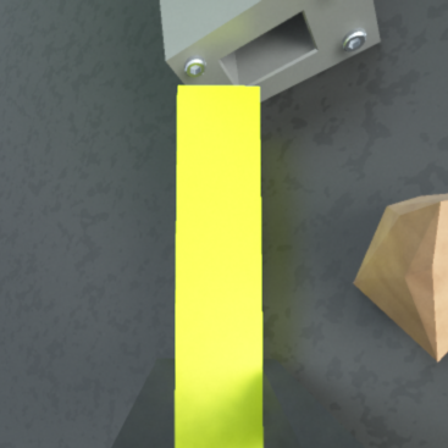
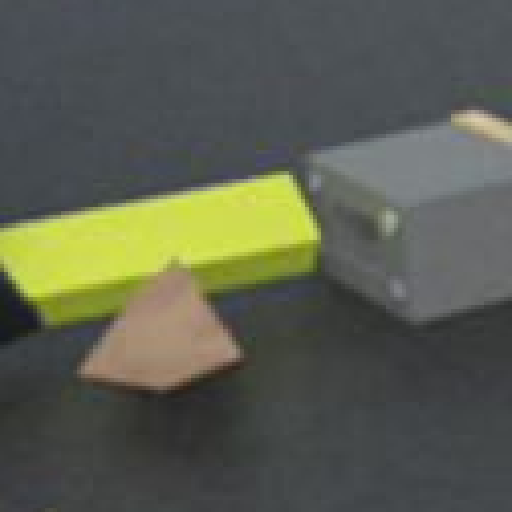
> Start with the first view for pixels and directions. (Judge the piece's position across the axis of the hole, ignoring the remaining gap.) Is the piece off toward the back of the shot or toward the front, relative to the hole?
Toward the back
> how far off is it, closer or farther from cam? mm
farther, 4 mm
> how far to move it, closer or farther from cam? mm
closer, 4 mm
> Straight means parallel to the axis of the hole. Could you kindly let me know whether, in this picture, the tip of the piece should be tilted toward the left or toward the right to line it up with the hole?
The tip should be tilted toward the left.
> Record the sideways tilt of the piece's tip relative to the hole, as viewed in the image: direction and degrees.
Right, 6°
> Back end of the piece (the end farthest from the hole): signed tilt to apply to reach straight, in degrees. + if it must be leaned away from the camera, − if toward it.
-2°
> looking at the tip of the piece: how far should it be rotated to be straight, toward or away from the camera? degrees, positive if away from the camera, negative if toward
+2°
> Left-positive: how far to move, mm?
-15 mm
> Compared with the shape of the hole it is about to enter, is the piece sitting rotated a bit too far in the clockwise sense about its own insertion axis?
Yes
